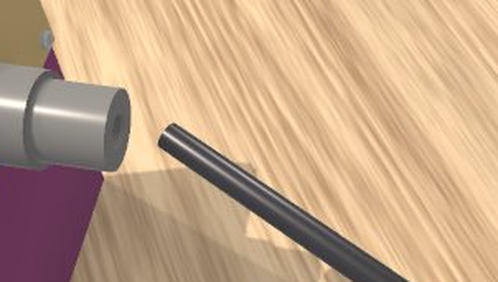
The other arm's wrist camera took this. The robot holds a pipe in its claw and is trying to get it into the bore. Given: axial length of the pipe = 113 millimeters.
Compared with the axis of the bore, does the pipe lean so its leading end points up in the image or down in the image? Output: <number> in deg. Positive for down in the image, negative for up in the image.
-25
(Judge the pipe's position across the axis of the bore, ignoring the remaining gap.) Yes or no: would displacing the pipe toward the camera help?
Yes
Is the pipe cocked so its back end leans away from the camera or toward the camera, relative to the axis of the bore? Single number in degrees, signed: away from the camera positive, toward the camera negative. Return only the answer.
-11
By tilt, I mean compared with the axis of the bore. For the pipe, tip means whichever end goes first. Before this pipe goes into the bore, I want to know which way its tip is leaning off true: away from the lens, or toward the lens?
Away from the lens
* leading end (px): [167, 135]
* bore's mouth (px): [118, 130]
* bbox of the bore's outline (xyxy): [113, 114, 123, 146]
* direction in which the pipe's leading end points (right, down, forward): [-0.80, -0.55, 0.24]
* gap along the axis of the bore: 10.6 mm
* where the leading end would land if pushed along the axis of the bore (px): [124, 129]
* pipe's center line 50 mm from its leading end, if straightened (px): [376, 164]
